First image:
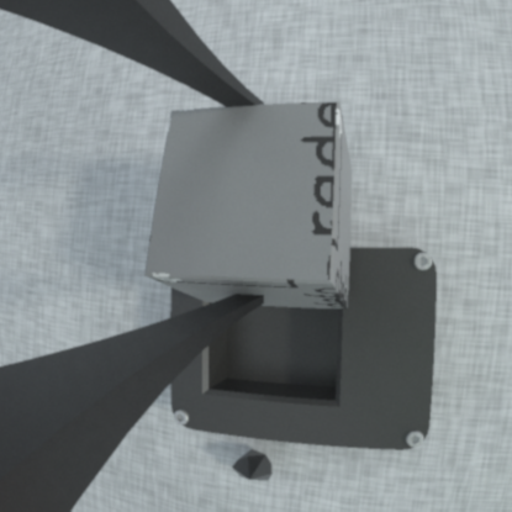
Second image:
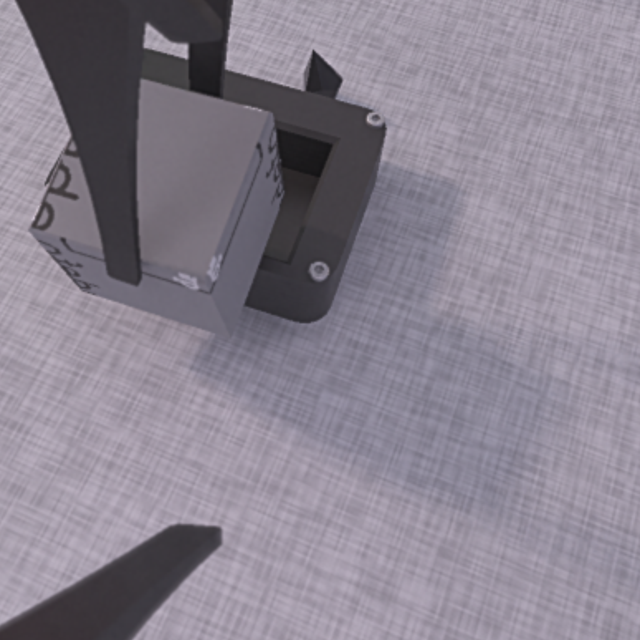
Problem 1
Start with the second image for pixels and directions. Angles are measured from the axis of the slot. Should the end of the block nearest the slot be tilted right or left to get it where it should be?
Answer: left
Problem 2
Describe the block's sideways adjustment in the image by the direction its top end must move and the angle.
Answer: Right, 7°
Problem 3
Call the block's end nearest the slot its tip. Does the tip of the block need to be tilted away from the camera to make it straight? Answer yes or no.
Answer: no
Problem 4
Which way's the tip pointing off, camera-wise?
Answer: Away from the camera.
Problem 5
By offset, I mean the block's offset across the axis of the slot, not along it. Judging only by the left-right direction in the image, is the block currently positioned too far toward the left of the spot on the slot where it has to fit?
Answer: Yes
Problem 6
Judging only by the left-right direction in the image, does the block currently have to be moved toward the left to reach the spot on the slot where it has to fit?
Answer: No
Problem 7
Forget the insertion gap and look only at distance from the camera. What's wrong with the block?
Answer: Too close to the camera.
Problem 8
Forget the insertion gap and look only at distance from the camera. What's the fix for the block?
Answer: Move it away from the camera.
